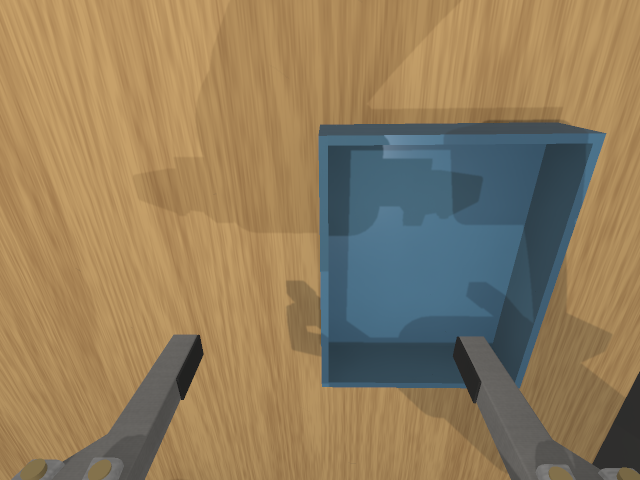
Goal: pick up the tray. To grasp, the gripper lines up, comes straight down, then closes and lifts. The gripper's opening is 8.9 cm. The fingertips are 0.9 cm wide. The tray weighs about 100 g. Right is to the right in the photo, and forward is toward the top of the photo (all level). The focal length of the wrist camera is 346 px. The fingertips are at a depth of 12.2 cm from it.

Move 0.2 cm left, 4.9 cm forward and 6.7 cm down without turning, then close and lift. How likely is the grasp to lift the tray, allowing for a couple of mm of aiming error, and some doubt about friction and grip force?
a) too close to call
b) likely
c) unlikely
b
